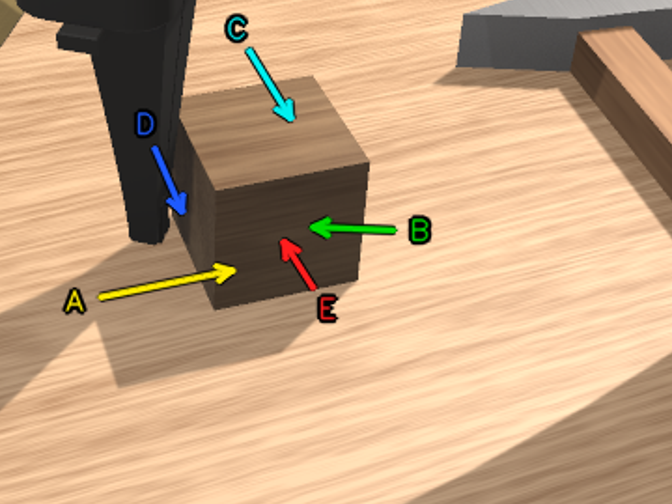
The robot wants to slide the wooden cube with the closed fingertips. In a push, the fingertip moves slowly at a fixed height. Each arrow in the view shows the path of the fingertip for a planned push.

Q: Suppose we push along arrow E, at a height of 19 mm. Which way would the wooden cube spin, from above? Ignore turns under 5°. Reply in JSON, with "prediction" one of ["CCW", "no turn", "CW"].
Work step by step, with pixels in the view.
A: The push goes from (313, 287) to (284, 242).
In the view, it goes mostly up.
The center of mass is at (264, 190). Projected to the push's height, it's at (263, 209).
The push's line passes through the center of mass.
Pushing up, through the center of mass, slides it with almost no turn.
Answer: {"prediction": "no turn"}
